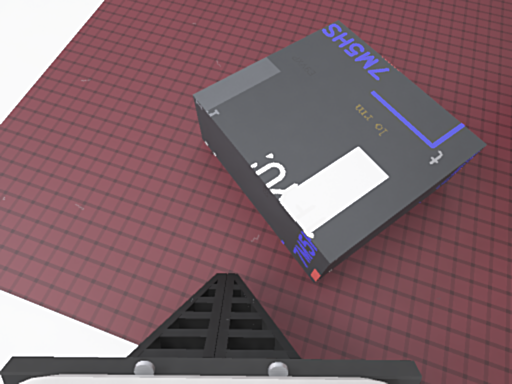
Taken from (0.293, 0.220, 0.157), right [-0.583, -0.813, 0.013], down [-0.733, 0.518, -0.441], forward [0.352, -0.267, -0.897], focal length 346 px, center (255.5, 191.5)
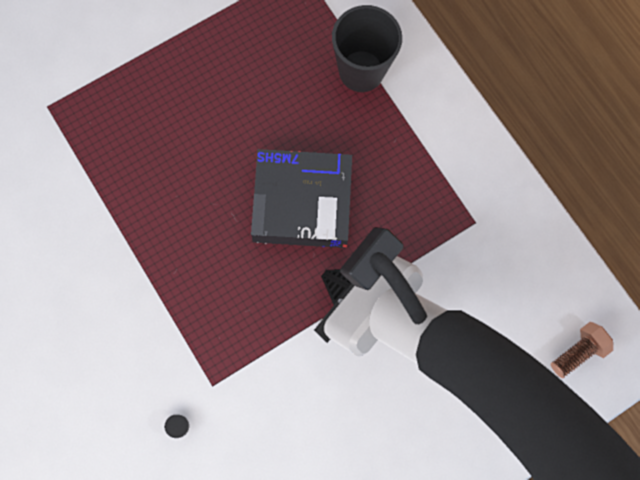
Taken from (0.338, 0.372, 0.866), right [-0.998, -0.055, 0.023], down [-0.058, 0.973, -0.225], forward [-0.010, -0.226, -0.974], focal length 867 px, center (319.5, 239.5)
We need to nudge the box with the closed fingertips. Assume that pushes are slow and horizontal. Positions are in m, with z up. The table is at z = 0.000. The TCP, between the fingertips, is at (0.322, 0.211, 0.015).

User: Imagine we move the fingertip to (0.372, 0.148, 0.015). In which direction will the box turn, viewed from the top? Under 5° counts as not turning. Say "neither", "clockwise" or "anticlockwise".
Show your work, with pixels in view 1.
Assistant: The push goes from (227, 284) to (277, 128).
In view 1, it goes mostly up.
The center of mass is at (327, 141).
The push's line passes left of the center of mass.
Pushing up, left of the center of mass, turns it clockwise.
Answer: clockwise
